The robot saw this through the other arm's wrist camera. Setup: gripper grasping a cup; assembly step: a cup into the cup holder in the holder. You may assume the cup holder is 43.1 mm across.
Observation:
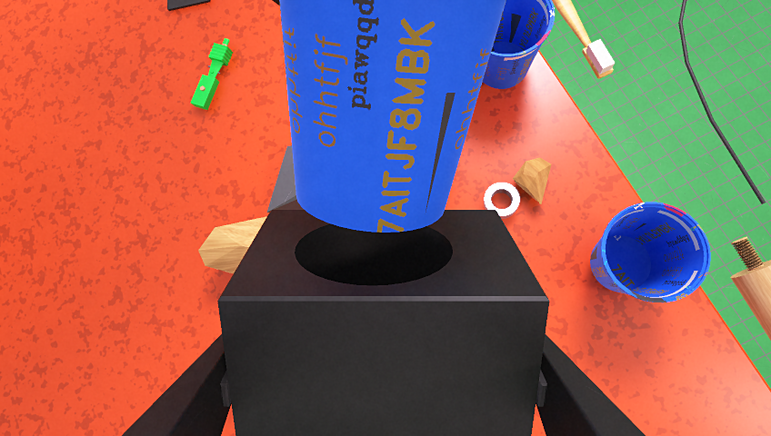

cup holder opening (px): x=373, y=246
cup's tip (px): x=371, y=197
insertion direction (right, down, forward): [0.00, 0.93, 0.36]
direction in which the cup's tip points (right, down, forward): [-0.10, 0.90, 0.42]
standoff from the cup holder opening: 14 mm
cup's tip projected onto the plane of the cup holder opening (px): x=371, y=244
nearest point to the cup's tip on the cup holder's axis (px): x=373, y=199
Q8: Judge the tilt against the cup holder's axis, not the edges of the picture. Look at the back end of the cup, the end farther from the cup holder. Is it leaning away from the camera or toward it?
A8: Toward it
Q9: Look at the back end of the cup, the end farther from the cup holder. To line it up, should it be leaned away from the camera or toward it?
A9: Away
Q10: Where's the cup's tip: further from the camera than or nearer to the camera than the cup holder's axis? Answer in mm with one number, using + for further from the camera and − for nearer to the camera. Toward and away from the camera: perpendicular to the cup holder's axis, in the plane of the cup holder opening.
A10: 1
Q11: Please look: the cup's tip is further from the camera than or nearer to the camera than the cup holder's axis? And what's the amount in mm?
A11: 1 mm further
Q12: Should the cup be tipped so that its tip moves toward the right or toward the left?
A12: Its tip should move toward the right.
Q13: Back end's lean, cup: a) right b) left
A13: a
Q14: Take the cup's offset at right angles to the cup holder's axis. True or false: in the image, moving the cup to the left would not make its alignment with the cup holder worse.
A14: False
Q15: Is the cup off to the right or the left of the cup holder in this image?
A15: The left
